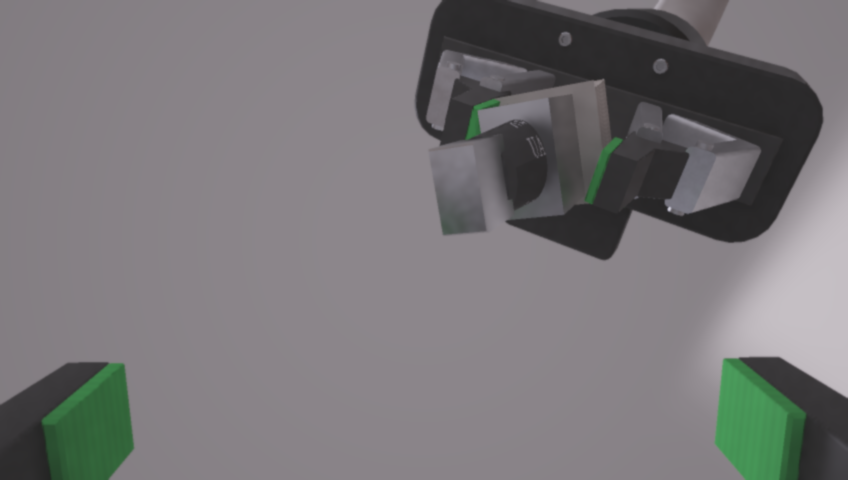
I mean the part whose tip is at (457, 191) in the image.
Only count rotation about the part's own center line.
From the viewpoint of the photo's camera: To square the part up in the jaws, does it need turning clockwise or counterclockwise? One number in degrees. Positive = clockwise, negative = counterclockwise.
27
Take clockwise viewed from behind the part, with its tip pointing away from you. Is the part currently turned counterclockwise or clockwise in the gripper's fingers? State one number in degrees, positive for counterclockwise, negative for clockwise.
-27
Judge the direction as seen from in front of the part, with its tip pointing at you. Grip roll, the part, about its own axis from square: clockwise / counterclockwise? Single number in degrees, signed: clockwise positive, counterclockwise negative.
-27
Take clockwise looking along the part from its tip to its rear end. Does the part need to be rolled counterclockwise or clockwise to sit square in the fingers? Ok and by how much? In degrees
27° clockwise
